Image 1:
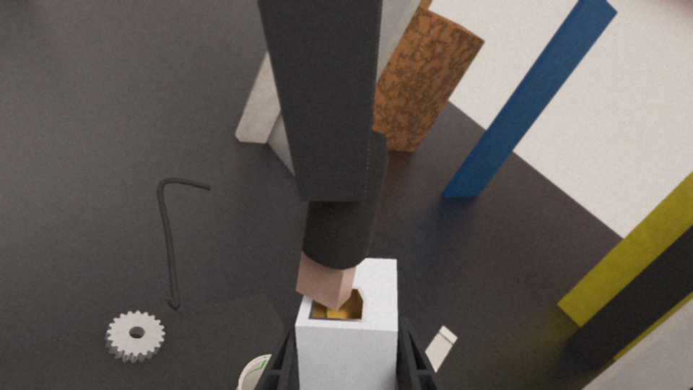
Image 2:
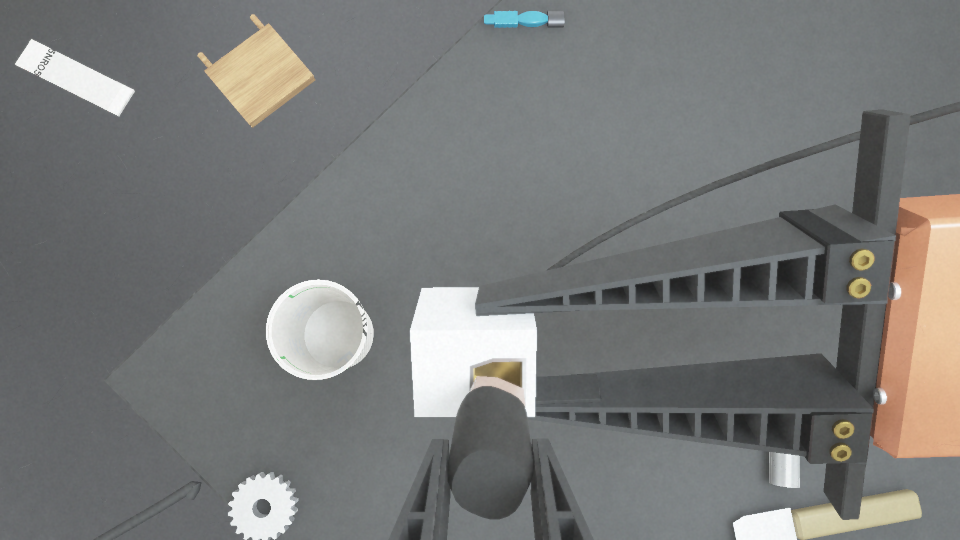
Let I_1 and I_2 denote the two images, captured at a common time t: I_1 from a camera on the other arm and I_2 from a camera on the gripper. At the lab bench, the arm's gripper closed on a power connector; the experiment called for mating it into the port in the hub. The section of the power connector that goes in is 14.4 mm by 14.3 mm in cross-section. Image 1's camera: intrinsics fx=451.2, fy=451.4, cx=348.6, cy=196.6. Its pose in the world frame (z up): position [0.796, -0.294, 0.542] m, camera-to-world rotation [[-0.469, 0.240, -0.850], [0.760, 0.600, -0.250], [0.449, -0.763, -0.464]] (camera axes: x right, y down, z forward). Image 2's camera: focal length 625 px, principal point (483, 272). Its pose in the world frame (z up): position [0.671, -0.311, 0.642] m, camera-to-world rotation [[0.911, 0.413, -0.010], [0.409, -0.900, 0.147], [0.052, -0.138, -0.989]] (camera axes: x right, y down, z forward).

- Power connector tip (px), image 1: (327, 290)
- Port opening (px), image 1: (339, 302)
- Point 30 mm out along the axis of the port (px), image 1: (338, 216)
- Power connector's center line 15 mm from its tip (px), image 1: (335, 249)
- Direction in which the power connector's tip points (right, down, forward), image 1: [-0.17, 0.89, 0.41]
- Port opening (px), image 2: (497, 383)
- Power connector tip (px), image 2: (491, 399)
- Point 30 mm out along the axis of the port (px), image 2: (499, 442)
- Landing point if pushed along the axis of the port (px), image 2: (491, 394)
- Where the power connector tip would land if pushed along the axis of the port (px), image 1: (328, 298)

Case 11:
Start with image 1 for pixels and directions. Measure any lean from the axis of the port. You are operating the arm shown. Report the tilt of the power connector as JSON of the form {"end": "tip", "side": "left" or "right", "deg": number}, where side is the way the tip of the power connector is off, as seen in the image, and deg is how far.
{"end": "tip", "side": "left", "deg": 10}

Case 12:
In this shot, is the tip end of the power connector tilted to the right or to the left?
It's tilted to the left.

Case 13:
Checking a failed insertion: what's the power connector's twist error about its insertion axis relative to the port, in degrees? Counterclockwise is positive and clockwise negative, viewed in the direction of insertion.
-24°

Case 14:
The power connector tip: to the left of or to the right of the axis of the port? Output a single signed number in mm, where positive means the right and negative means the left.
-4

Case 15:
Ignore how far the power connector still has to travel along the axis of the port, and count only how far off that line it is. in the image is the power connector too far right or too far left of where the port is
too far left

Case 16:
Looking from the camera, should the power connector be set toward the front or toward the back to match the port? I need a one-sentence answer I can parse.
It should be set toward the front.

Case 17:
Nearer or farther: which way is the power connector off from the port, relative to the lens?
Farther

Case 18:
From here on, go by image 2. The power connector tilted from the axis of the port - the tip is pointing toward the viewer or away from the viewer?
Away
